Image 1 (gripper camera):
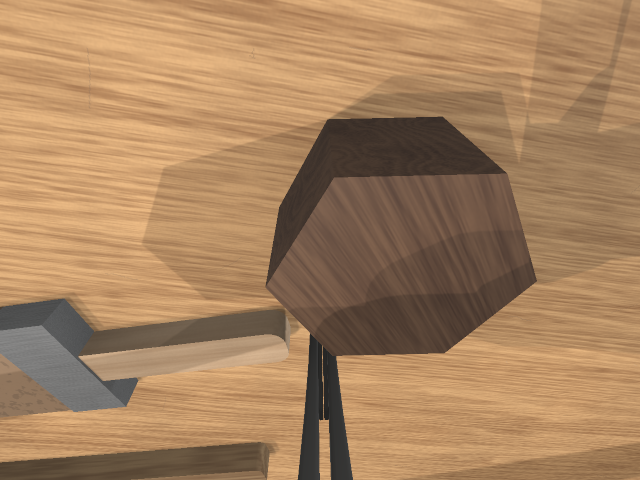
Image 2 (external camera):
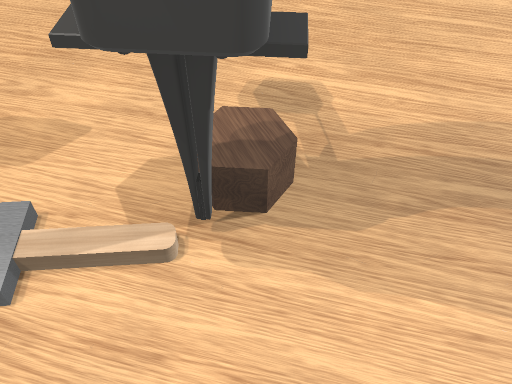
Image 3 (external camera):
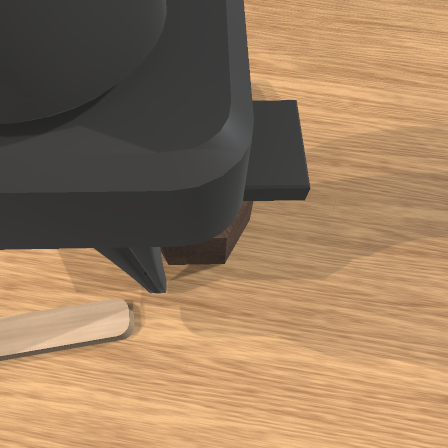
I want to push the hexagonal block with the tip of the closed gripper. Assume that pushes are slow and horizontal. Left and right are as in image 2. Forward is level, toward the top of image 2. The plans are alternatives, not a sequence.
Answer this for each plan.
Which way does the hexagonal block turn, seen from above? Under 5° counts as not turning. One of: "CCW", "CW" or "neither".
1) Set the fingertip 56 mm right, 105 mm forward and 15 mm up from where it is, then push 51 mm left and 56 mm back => CCW
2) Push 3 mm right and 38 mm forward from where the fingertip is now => CW
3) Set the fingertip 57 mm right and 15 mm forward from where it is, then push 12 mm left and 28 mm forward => CCW
